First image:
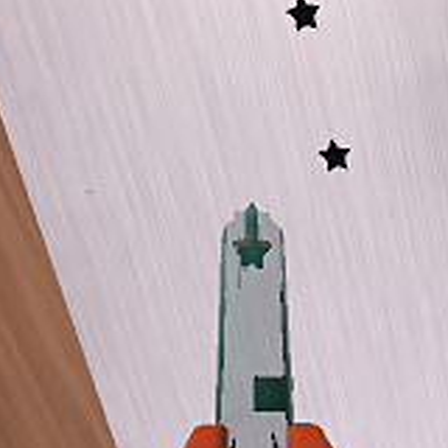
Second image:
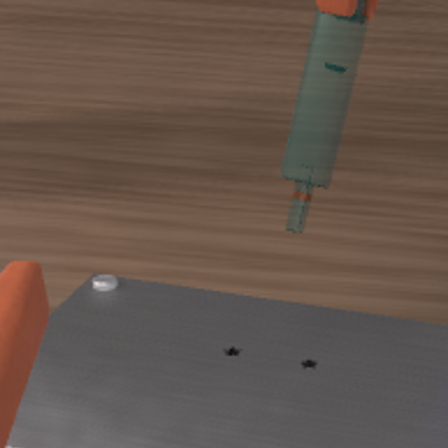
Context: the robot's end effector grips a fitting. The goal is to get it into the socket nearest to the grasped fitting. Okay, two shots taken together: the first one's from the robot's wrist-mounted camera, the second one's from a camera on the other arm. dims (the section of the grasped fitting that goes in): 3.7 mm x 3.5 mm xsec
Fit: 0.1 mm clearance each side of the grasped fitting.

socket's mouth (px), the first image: [335, 156]
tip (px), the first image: [251, 218]
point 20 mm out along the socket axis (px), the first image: [276, 223]
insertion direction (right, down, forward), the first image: [0.33, -0.57, 0.75]
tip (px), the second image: [293, 231]
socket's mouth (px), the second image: [309, 363]
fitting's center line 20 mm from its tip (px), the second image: [316, 128]
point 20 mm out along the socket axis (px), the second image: [310, 276]
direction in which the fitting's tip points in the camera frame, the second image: [-0.23, 0.95, 0.18]
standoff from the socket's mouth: 28.4 mm
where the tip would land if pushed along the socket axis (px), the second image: [292, 357]
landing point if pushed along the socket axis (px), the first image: [340, 122]
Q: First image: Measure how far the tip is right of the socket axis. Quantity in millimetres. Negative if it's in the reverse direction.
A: 0.6
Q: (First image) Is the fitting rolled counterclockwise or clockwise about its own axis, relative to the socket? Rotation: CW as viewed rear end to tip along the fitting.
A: clockwise
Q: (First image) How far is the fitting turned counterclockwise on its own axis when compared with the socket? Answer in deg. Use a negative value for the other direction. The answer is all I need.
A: -17
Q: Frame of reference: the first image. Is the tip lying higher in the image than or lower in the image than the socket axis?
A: higher
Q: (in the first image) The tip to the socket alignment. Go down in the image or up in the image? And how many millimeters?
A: 4.2 mm down
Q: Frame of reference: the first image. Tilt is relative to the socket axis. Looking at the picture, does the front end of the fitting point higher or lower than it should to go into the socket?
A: higher
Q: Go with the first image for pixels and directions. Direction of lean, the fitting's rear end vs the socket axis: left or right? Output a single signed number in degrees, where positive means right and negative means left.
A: 22
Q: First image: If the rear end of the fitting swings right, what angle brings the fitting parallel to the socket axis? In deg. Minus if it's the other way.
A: -22
